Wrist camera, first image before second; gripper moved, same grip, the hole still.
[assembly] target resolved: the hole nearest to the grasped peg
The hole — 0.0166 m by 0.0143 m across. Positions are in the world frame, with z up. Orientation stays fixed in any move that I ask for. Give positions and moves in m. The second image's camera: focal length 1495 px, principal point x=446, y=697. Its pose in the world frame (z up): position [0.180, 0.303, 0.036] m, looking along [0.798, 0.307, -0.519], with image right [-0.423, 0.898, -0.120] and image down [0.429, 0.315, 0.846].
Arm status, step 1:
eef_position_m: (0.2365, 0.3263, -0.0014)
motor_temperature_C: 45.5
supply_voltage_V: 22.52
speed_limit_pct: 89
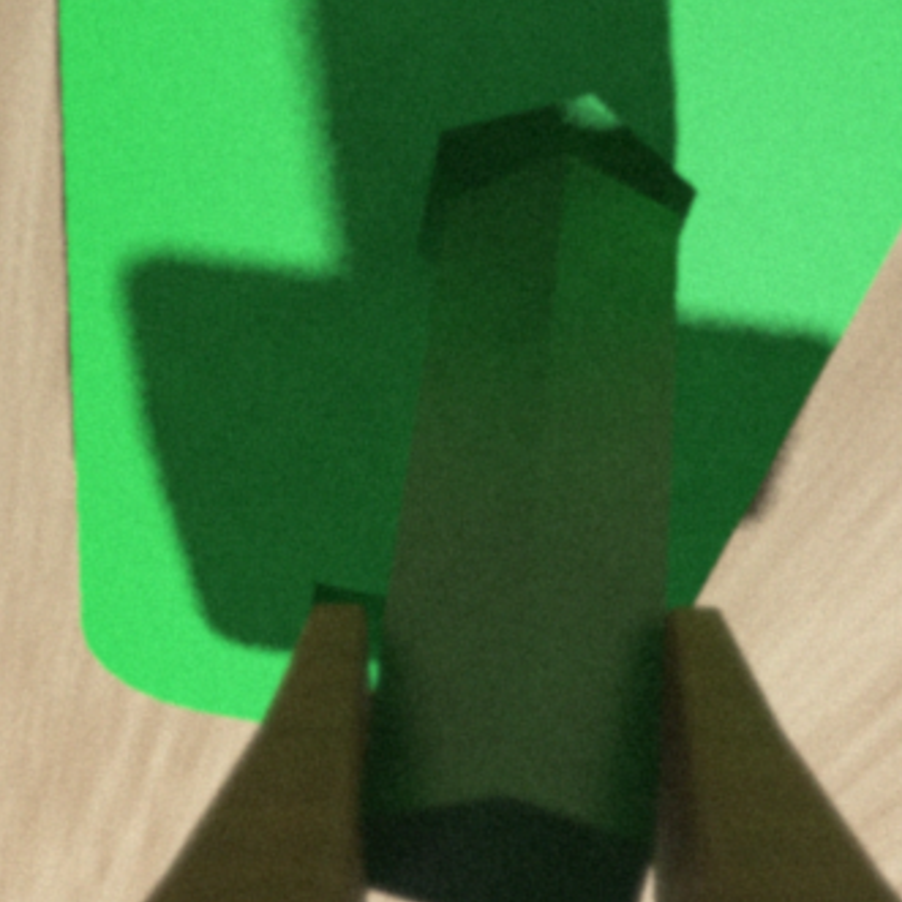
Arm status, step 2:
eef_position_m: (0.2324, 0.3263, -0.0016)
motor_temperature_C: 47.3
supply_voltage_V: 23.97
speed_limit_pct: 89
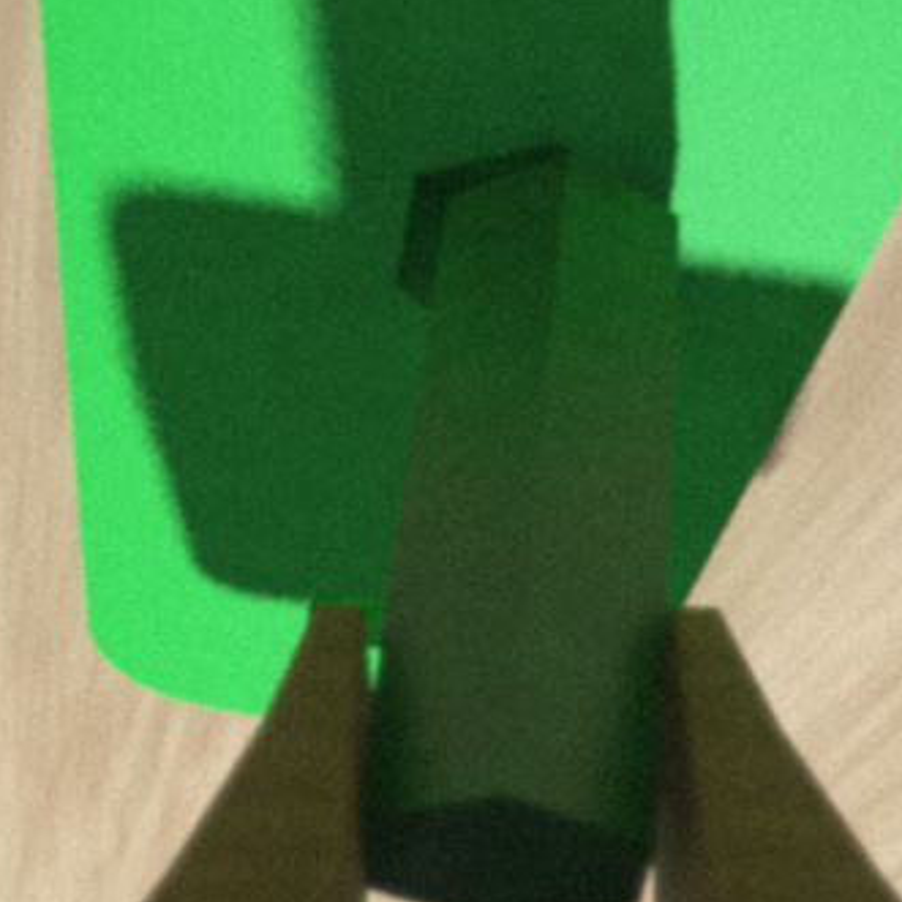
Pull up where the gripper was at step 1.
(0.2365, 0.3263, -0.0014)
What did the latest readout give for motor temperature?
47.3 C
